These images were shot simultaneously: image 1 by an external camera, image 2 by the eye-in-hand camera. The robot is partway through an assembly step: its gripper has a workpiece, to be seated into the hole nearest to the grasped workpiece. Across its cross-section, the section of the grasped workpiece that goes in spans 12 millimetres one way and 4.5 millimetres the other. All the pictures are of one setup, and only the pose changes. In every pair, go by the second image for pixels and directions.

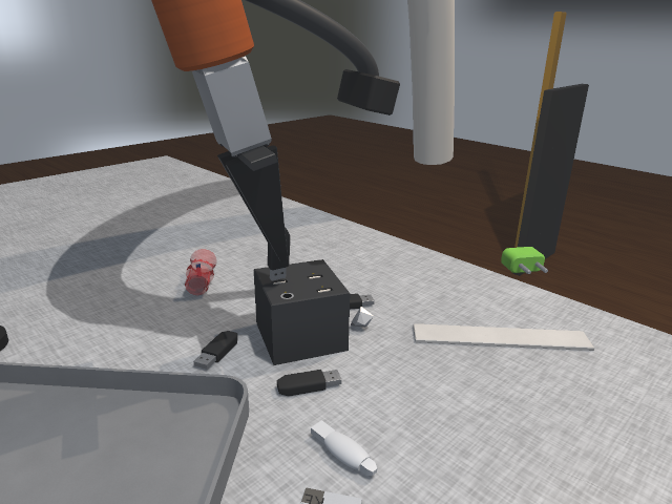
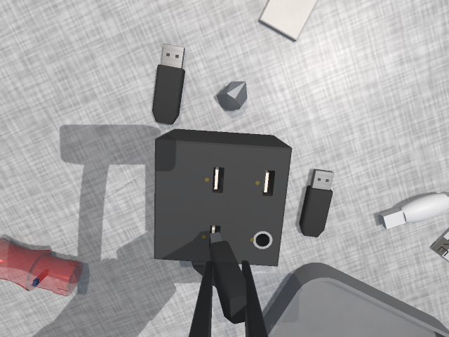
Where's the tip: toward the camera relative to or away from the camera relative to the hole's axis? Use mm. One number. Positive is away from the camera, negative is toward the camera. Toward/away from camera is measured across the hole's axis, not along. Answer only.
1.5
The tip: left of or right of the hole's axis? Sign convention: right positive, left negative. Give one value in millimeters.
0.6
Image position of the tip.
(215, 244)
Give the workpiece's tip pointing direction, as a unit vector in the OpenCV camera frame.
[-0.20, -0.22, 0.95]

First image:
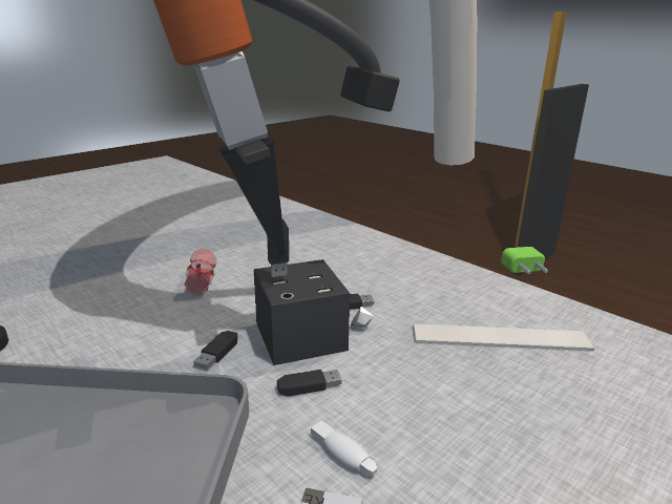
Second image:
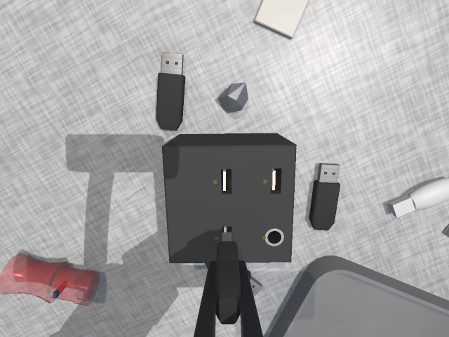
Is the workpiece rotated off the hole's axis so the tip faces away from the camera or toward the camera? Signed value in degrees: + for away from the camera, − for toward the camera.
0
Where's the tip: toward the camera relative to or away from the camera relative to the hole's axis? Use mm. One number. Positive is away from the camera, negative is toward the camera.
0.0
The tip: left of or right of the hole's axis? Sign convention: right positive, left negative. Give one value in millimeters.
0.0
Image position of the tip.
(227, 243)
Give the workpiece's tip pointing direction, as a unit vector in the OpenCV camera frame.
[0.00, -0.23, 0.97]

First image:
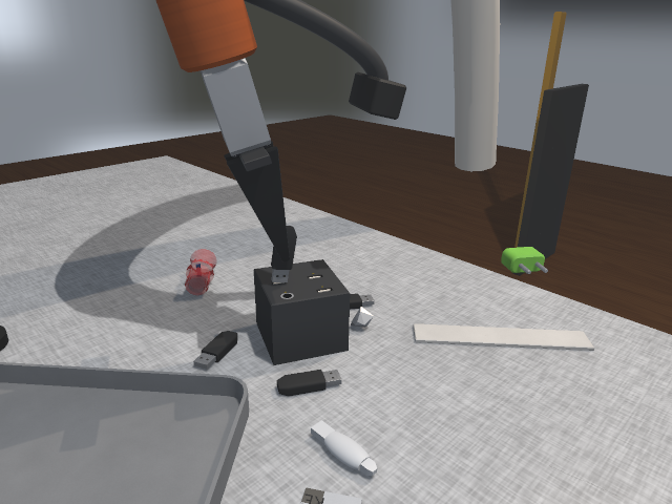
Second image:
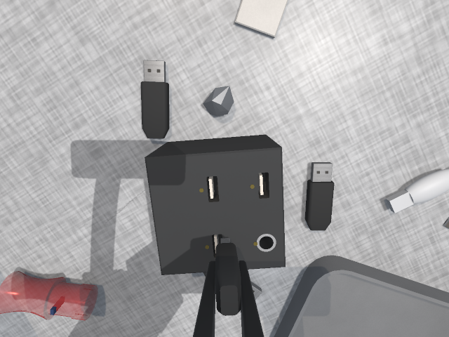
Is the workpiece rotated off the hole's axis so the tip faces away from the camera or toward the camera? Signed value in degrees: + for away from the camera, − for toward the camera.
9
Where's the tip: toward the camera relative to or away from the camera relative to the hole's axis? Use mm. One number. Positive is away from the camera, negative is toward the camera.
0.6
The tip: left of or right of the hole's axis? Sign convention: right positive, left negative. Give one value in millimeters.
3.8
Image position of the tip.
(225, 250)
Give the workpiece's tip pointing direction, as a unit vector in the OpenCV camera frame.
[-0.02, -0.07, 1.00]

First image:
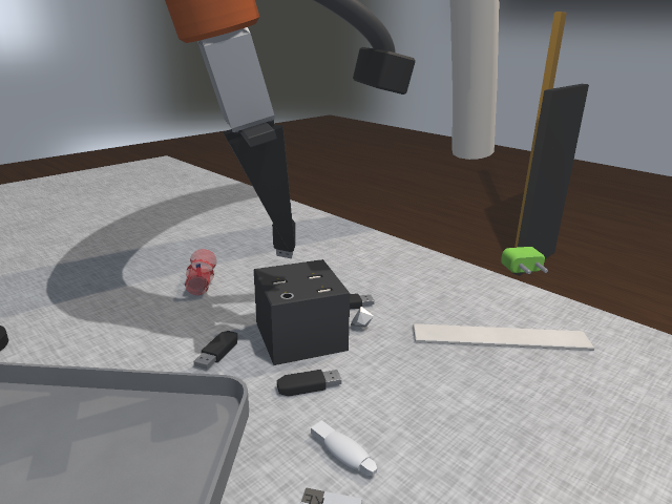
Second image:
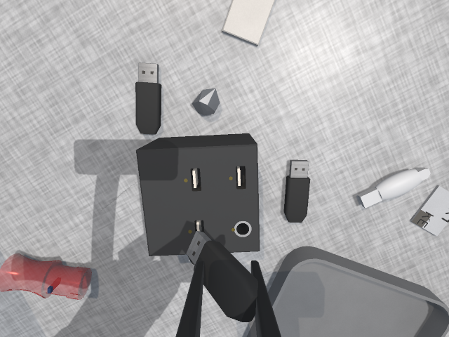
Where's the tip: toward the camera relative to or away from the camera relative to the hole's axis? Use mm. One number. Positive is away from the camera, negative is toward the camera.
-4.7
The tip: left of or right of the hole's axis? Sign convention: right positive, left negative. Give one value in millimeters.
-1.2
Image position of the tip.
(194, 242)
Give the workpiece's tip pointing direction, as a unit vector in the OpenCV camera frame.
[-0.52, -0.29, 0.81]

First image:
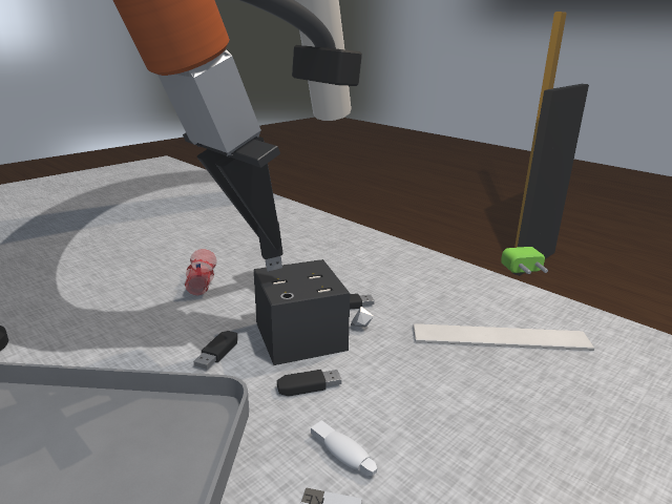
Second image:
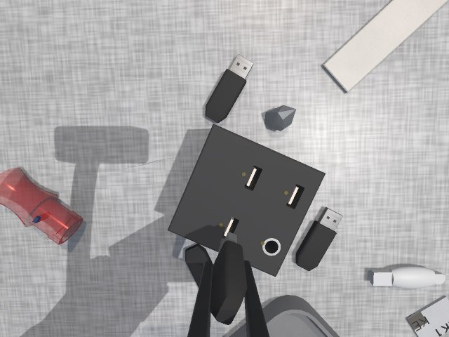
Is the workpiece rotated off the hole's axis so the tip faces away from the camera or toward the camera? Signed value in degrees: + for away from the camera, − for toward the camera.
-7
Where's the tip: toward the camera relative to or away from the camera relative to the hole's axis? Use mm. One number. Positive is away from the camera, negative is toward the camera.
3.3
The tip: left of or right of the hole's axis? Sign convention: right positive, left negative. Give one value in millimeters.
-1.3
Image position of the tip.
(227, 243)
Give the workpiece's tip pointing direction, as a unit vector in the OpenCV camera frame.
[0.00, -0.23, 0.97]
